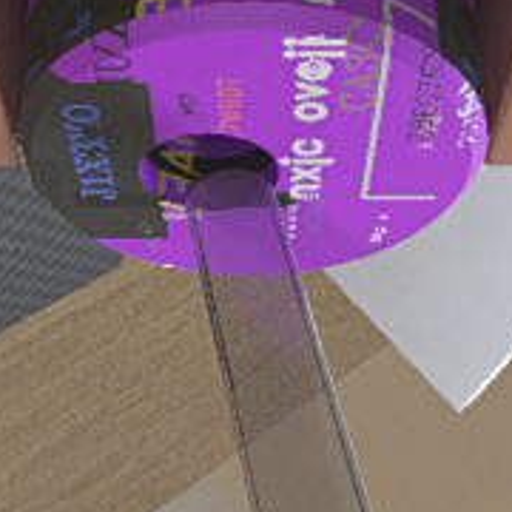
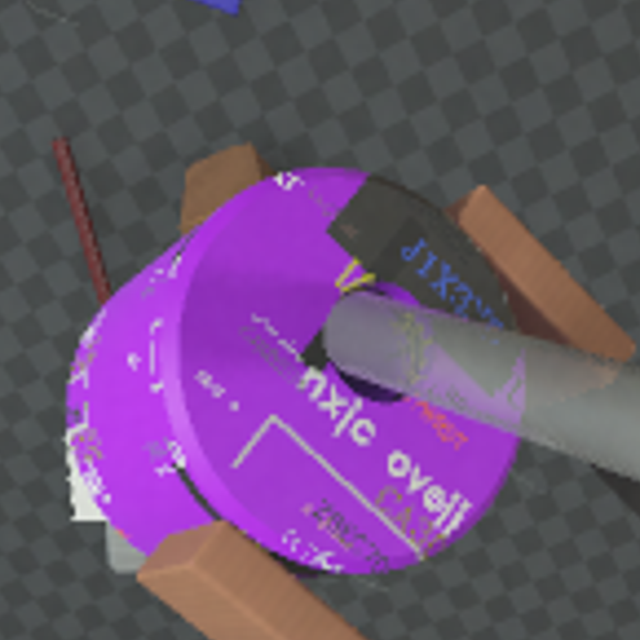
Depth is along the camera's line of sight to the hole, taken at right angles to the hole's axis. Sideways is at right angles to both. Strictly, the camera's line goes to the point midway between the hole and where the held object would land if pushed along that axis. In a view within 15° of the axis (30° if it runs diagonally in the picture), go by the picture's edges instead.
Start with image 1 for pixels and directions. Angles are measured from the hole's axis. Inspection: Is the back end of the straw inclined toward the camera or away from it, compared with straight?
The back end is inclined 19° toward the camera.
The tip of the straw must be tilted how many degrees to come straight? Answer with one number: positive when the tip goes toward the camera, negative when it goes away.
+19°
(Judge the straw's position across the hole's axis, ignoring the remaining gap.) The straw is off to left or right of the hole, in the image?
Right
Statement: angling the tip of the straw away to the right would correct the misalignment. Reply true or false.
true
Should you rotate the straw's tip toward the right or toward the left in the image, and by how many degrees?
Toward the right, 10°
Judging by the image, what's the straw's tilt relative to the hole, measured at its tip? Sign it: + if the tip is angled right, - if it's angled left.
-10°
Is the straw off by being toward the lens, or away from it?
Away from the lens, 3.1 mm.
